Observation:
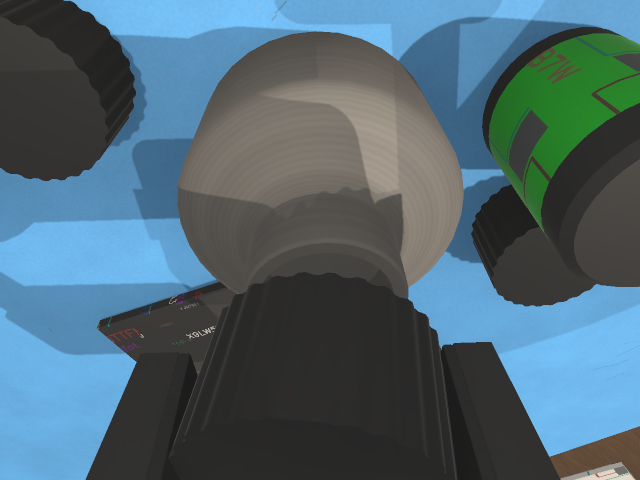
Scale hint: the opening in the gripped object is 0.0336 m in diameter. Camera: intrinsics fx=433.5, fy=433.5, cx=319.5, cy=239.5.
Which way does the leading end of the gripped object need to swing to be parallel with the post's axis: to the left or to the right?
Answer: left
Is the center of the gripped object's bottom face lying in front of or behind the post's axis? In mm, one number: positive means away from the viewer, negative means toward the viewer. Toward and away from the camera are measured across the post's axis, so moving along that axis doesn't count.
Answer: -2
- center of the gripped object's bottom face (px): (325, 351)
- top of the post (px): (326, 303)
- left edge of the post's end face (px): (246, 307)
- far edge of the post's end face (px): (328, 351)
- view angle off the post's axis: 49 deg
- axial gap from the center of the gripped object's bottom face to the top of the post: 12 mm
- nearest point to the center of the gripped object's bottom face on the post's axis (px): (328, 356)
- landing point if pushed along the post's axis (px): (323, 298)
